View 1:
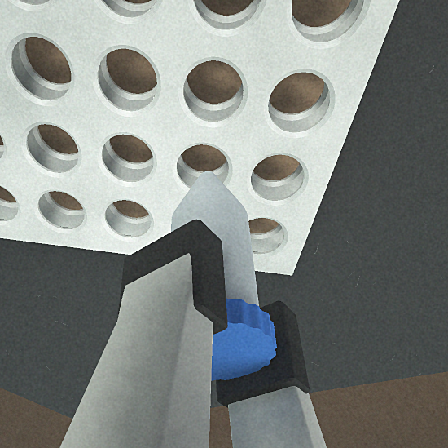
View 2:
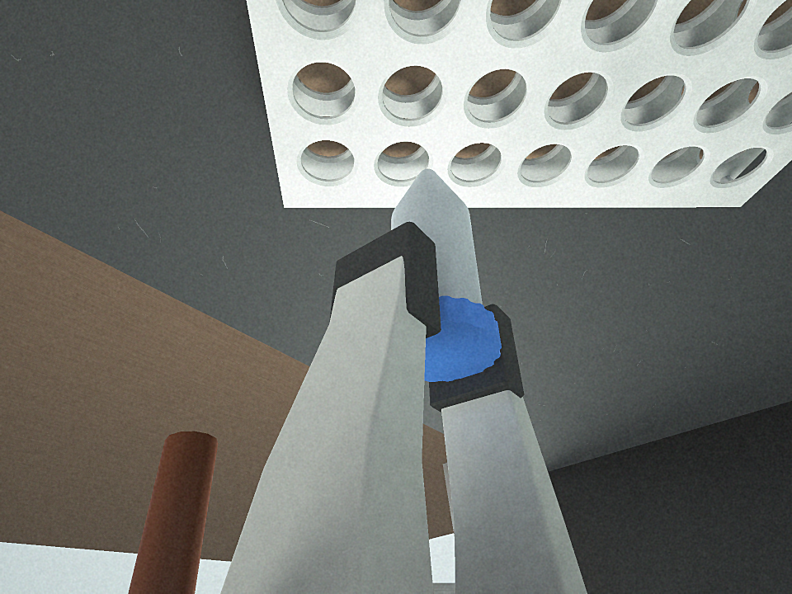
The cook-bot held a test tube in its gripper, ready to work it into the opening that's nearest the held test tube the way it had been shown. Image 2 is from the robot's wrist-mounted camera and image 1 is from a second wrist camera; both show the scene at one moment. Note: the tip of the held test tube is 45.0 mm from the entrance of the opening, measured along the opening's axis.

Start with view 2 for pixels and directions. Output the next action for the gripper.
Tilt the test tube's back end 4° to the right and 7° further from the camera, pivoting on its tip. Move the test tube 5.8 mm further from the camera. Then push it straight in.
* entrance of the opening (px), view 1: (212, 94)
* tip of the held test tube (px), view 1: (207, 178)
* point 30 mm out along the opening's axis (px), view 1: (208, 135)
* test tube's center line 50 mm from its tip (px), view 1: (214, 319)
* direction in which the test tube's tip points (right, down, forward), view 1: [0.00, -0.80, 0.60]
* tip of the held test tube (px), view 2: (427, 176)
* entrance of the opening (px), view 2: (412, 97)
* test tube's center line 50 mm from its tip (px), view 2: (436, 319)
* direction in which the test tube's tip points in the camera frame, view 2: [0.00, -0.80, 0.60]
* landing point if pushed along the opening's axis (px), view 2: (411, 81)
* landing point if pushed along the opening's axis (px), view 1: (213, 110)

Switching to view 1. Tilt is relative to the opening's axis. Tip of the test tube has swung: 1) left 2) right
1

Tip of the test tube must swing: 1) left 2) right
2
